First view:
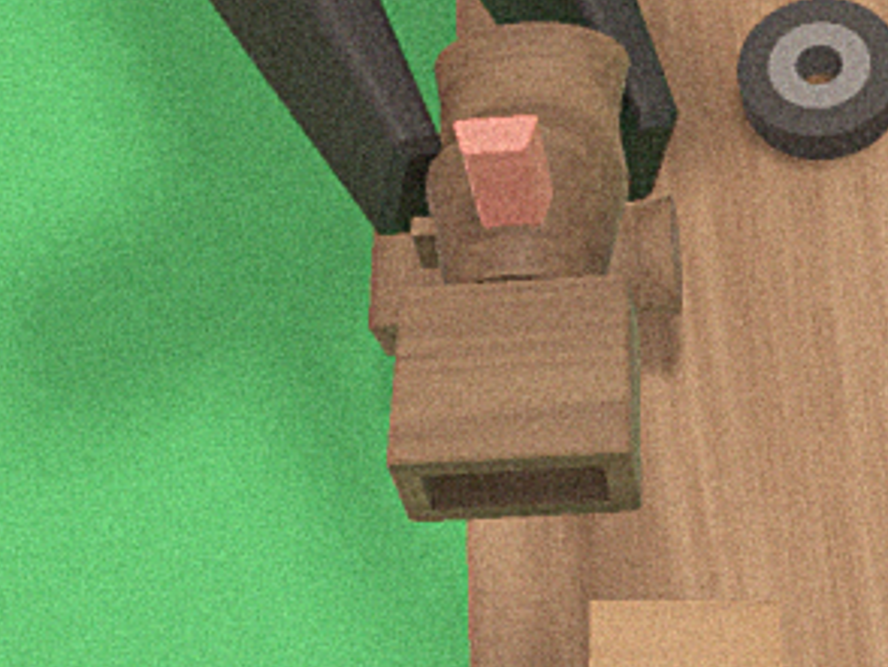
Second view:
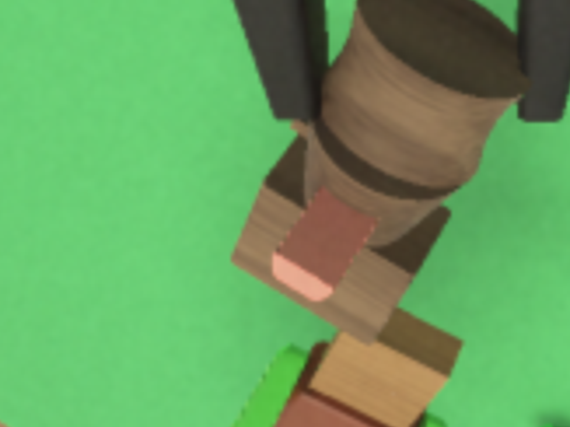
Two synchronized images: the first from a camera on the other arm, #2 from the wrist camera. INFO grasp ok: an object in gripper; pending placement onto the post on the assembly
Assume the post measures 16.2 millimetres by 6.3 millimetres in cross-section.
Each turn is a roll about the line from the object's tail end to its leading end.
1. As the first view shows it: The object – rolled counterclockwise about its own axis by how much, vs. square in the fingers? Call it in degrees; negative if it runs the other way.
23

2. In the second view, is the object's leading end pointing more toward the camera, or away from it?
Away
